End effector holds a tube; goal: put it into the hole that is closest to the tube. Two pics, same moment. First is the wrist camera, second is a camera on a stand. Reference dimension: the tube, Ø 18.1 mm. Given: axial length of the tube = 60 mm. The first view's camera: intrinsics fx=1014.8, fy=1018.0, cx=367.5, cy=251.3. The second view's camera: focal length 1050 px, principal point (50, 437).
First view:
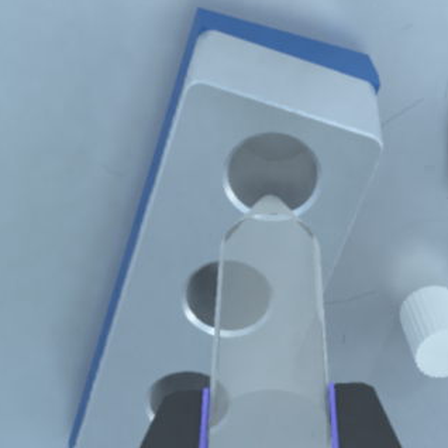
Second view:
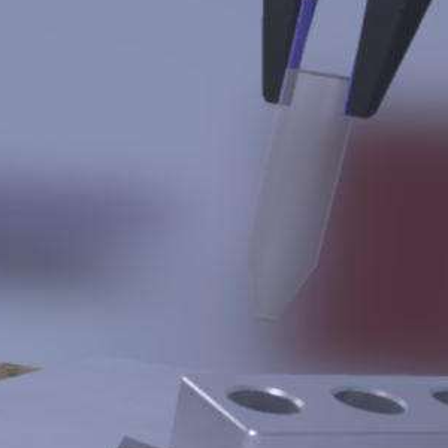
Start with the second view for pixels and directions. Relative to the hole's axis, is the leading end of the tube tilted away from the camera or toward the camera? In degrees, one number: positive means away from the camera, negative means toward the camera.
-4
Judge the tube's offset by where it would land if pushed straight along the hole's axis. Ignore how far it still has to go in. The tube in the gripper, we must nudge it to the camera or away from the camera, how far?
Away from the camera, 4.5 mm.
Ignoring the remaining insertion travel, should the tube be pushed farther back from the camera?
Yes.
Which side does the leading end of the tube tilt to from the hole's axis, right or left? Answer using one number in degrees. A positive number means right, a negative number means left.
-1
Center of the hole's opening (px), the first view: (272, 177)
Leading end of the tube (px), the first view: (270, 204)
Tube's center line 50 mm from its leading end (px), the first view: (269, 384)
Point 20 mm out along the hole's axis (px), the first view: (269, 225)
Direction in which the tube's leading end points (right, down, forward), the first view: [-0.08, -0.59, 0.80]
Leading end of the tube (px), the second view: (265, 320)
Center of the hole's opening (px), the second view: (264, 399)
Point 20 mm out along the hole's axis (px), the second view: (279, 328)
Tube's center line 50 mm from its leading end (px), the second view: (313, 119)
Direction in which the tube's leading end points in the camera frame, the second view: [-0.17, 0.93, 0.32]
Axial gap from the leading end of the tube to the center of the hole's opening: 22.6 mm
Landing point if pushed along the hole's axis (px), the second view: (248, 401)
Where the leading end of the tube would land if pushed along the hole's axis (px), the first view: (273, 152)
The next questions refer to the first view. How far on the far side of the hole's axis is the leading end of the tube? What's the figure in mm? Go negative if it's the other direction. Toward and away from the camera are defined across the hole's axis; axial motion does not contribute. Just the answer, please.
-6.0
